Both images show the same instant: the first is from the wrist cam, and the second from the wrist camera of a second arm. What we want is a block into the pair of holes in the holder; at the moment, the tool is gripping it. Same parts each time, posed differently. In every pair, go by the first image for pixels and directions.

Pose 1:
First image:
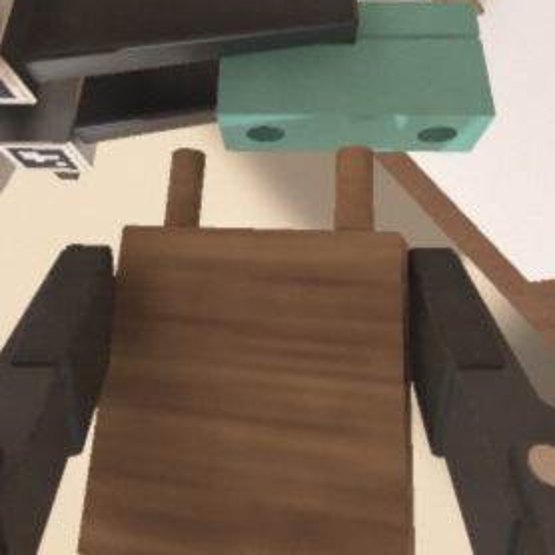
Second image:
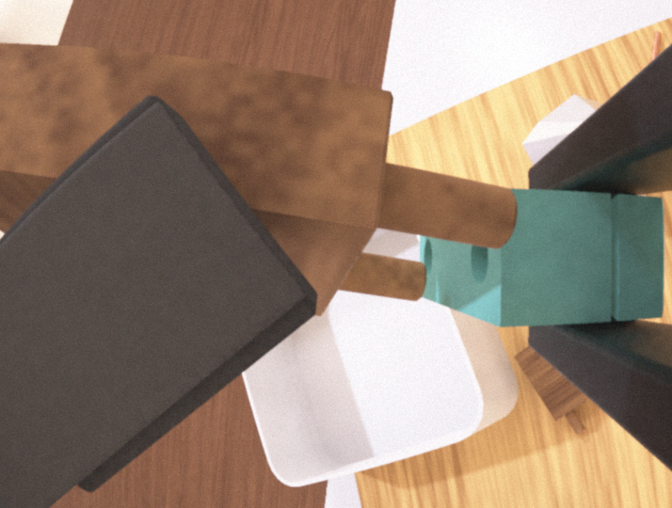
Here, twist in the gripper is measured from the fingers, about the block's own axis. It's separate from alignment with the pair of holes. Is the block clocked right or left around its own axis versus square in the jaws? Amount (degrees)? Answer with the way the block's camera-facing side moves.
18.0° left
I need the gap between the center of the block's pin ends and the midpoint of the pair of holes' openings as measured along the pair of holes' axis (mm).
3

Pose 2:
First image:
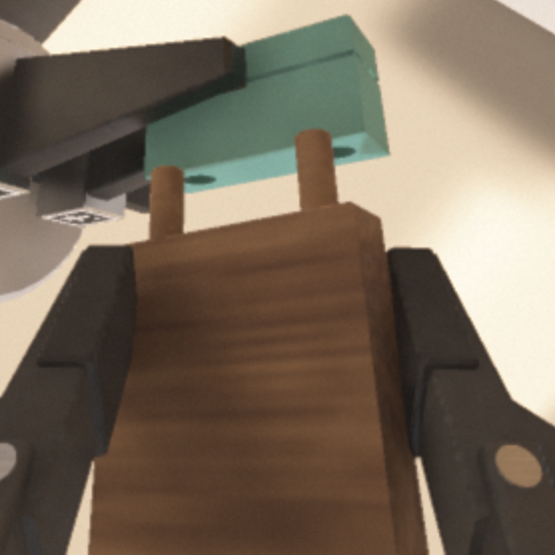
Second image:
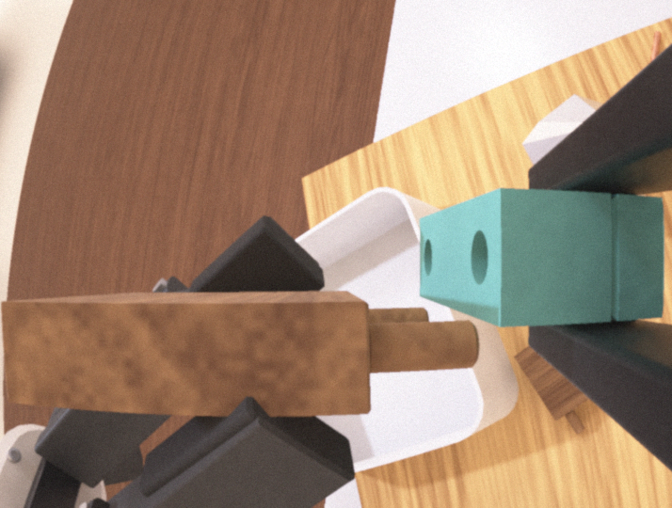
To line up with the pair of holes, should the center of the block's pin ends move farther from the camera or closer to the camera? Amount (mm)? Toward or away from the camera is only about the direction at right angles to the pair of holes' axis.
11 mm farther
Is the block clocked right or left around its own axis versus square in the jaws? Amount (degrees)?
29.6° left
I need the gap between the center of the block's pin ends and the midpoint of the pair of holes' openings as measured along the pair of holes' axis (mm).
0

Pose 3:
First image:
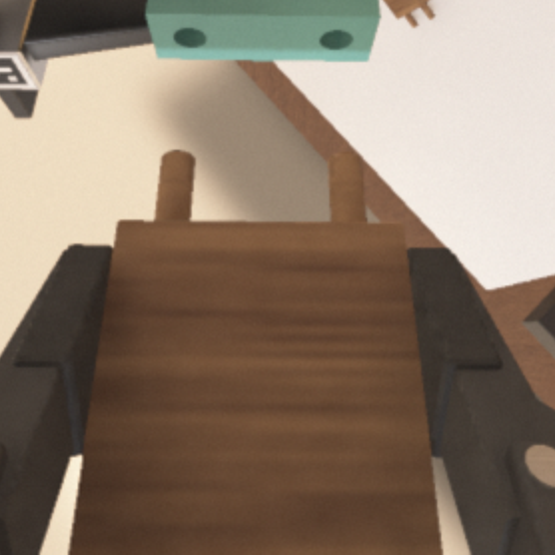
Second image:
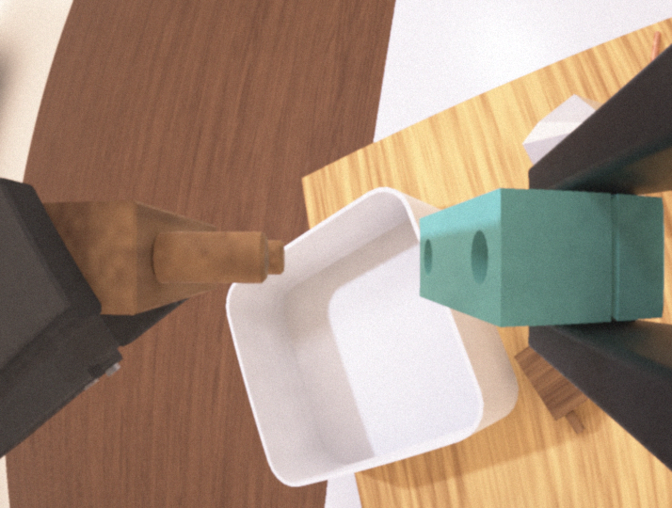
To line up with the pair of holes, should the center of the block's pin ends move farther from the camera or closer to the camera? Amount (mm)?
0 mm
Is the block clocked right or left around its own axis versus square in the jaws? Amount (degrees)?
0.0°
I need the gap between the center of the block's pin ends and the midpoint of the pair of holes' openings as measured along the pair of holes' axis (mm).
28

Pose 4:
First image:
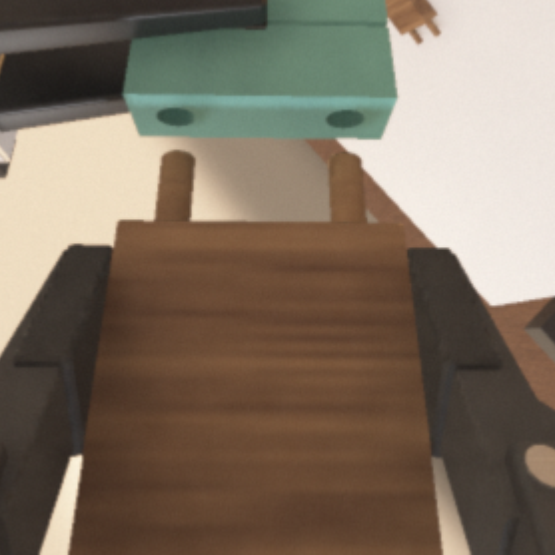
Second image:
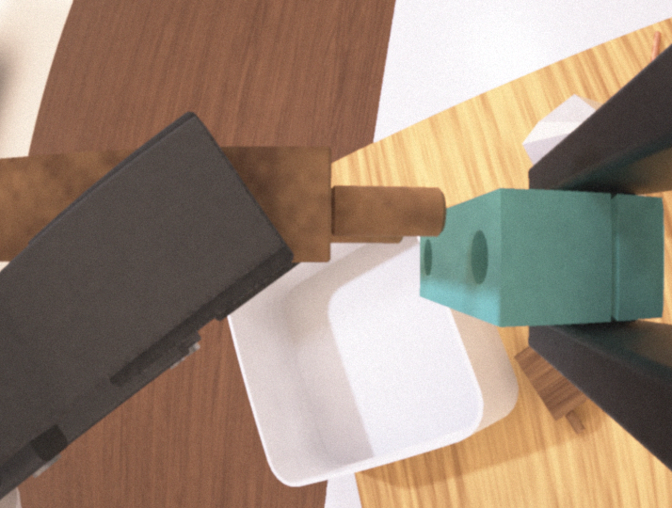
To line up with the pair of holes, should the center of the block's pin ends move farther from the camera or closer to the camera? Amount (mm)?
6 mm closer
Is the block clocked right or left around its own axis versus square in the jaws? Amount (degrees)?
0.0°
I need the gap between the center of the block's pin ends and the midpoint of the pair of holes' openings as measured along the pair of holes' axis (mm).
5
